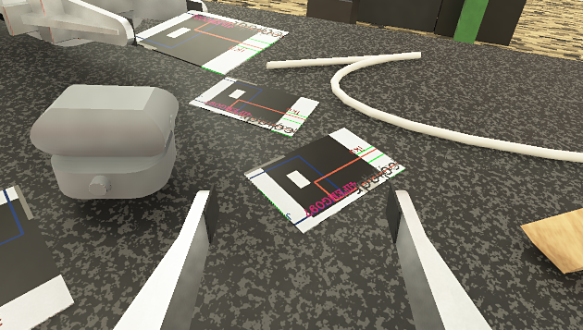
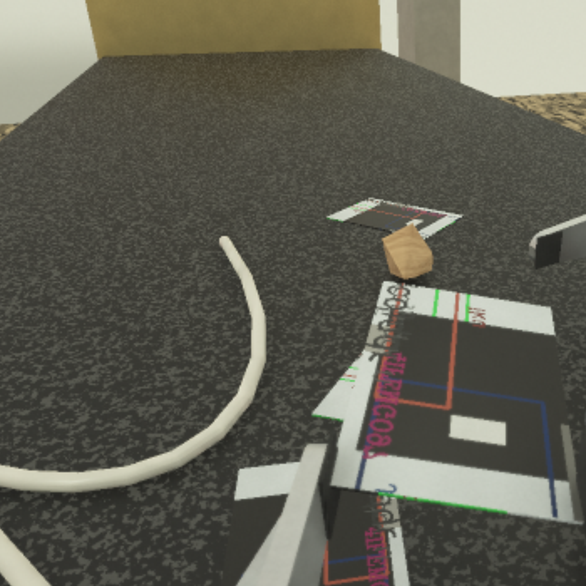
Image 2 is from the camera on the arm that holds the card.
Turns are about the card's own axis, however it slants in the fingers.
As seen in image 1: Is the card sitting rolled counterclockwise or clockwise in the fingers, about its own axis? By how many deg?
9° counterclockwise
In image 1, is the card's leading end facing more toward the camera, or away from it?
Toward
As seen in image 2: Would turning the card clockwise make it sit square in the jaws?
No
